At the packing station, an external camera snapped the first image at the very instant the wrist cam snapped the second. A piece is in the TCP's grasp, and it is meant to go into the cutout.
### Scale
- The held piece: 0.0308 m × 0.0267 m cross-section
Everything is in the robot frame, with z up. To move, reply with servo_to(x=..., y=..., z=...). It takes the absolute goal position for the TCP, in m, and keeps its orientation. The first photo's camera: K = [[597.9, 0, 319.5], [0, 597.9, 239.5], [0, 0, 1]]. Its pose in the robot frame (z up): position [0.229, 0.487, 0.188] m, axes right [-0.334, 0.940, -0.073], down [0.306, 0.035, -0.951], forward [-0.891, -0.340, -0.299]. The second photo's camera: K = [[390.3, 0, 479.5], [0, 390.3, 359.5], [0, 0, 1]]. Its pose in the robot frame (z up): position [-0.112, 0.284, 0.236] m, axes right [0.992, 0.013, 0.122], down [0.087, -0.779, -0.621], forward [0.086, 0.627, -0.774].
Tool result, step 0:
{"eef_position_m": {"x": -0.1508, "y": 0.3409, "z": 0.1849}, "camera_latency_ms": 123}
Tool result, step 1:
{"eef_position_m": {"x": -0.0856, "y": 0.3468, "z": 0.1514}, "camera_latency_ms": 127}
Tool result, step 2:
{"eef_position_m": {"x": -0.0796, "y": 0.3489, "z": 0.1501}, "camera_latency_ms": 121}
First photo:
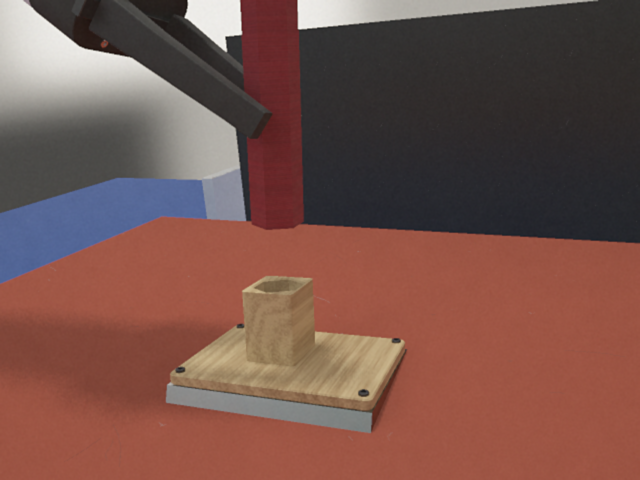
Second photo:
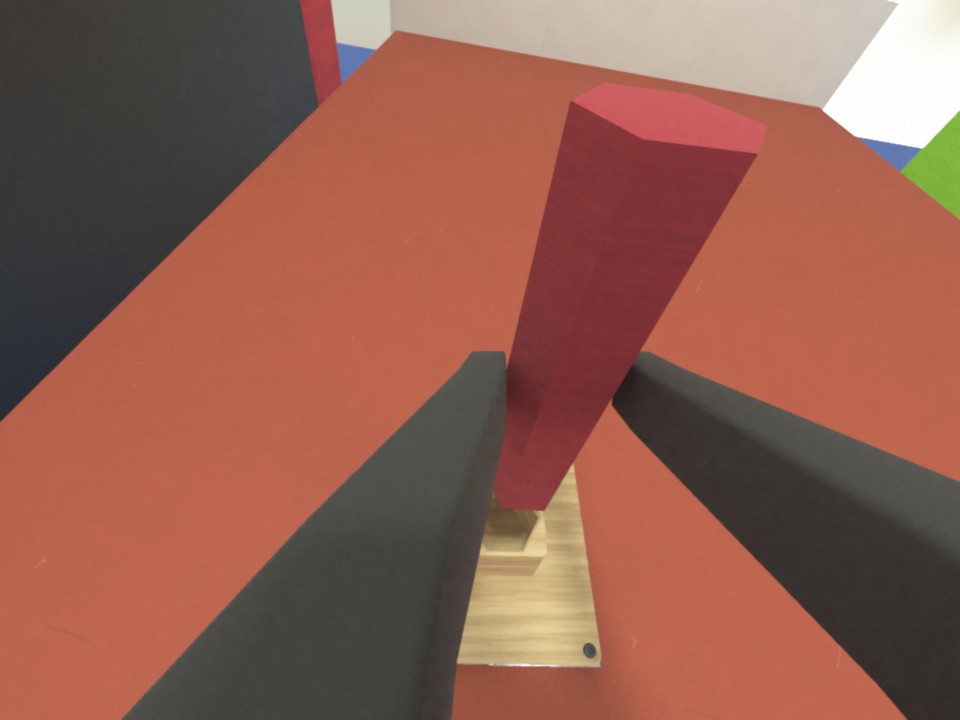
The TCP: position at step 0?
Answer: {"x": -0.1508, "y": 0.3409, "z": 0.1849}
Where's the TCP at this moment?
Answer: {"x": -0.0796, "y": 0.3489, "z": 0.1501}
